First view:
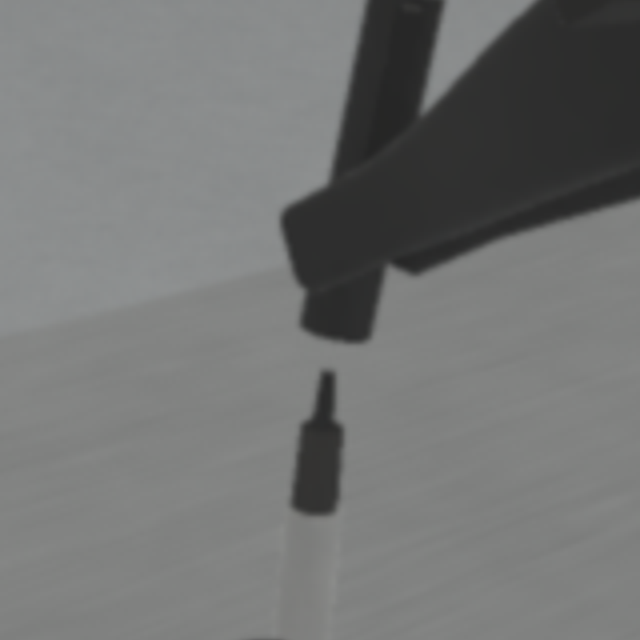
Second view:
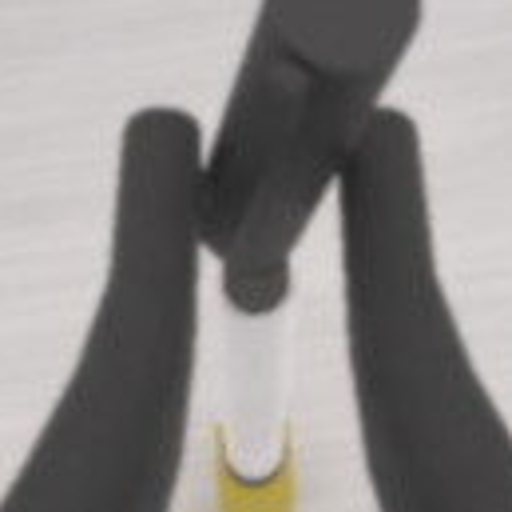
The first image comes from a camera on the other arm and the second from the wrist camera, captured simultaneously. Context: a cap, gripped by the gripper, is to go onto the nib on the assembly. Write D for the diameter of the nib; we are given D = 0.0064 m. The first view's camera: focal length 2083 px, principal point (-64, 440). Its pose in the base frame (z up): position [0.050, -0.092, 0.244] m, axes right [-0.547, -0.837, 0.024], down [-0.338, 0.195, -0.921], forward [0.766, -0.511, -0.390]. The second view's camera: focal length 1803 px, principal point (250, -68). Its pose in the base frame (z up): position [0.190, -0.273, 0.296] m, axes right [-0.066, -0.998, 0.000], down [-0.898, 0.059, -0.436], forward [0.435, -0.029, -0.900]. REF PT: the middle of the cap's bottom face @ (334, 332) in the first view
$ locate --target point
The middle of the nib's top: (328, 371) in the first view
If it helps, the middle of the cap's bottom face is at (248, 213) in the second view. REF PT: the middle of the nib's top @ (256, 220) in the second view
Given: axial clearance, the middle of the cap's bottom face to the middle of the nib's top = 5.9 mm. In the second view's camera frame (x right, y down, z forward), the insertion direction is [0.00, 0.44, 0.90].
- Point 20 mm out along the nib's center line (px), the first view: (343, 225)
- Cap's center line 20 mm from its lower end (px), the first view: (366, 182)
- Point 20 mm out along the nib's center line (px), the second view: (257, 141)
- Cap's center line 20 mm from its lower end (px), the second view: (285, 132)
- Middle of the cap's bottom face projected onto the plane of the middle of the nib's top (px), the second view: (248, 234)
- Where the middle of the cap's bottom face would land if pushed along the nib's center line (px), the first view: (330, 375)

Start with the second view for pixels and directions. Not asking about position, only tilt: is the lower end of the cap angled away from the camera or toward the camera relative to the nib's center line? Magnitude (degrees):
0°

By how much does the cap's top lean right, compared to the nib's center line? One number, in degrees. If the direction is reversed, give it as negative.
+8

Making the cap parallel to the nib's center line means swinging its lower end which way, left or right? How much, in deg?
8° right

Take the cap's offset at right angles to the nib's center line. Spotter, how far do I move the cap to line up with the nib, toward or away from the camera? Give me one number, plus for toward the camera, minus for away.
-1 mm

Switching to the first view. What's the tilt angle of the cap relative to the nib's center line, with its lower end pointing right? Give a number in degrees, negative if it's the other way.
-6

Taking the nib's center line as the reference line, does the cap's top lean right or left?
Right
